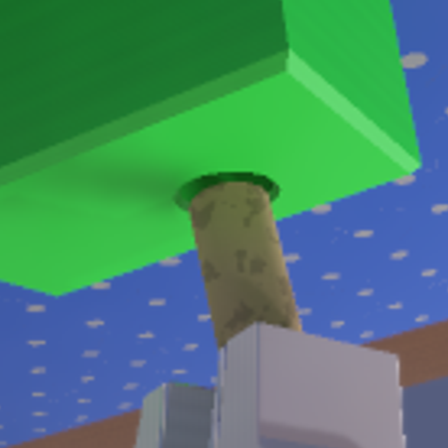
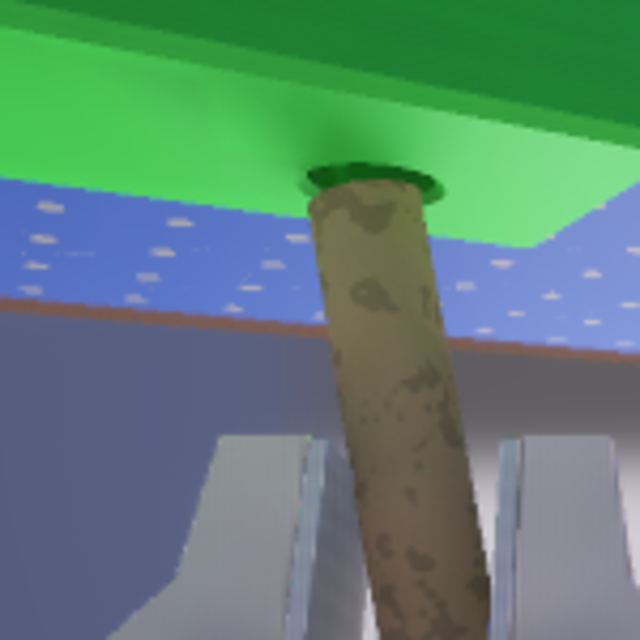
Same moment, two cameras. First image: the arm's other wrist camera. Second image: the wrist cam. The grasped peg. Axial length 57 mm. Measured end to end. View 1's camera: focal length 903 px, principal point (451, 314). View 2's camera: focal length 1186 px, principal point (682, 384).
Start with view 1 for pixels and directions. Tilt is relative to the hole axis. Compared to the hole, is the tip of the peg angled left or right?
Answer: Left.
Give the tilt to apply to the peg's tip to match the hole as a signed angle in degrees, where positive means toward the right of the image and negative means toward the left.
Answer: +5°
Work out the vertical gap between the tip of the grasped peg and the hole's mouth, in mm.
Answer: 1.2 mm
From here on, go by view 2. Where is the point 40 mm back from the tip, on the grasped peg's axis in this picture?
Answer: (431, 590)
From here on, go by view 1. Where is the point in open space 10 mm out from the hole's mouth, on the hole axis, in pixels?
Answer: (236, 260)
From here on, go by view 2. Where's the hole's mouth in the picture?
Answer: (372, 188)
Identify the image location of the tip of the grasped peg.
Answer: (364, 201)
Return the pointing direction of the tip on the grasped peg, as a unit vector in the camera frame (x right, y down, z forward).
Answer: [-0.21, -0.96, 0.17]
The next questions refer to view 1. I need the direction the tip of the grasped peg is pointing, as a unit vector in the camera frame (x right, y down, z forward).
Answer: [-0.29, -0.87, 0.40]
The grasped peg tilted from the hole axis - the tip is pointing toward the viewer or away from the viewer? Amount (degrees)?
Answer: Away, 9°
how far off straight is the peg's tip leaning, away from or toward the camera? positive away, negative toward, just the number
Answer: +9°
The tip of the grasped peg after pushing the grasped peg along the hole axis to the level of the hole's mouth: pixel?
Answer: (228, 198)
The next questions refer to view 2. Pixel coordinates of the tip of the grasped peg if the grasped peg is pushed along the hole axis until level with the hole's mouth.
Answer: (364, 190)
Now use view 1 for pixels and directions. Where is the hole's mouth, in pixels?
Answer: (227, 195)
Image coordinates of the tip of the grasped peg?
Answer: (229, 205)
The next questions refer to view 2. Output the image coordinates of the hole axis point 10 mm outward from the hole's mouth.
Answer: (370, 283)
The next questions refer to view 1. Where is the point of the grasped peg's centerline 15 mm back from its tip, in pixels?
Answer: (250, 296)
